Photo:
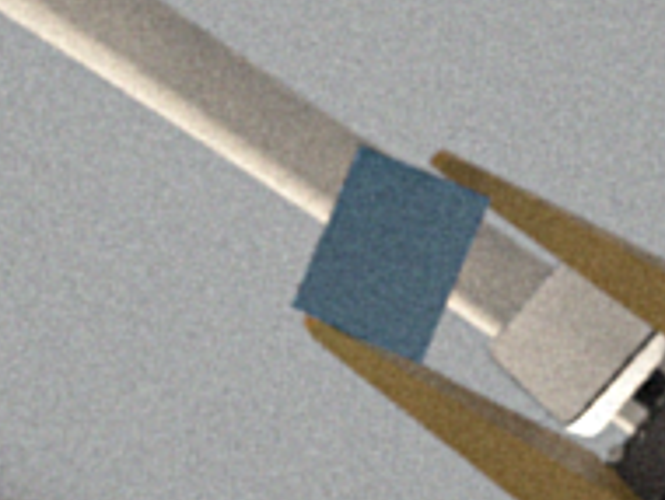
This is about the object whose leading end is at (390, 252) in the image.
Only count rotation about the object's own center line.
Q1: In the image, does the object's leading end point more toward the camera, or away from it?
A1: Toward

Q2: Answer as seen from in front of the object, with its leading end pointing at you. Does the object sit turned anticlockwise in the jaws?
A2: Yes

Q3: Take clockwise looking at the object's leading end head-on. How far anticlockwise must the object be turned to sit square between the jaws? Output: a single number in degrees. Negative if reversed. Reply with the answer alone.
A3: -16
